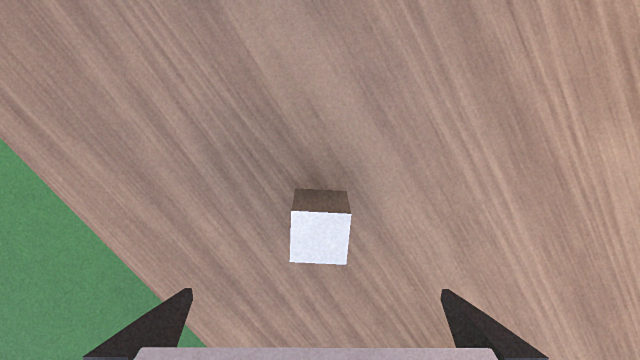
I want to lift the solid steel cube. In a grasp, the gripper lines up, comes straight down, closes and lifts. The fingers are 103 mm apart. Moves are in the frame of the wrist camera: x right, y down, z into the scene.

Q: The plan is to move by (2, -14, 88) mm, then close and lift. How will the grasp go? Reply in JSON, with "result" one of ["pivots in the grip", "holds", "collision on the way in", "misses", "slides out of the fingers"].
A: {"result": "holds"}

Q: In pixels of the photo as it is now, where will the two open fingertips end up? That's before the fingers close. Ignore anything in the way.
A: (246, 228) and (397, 229)
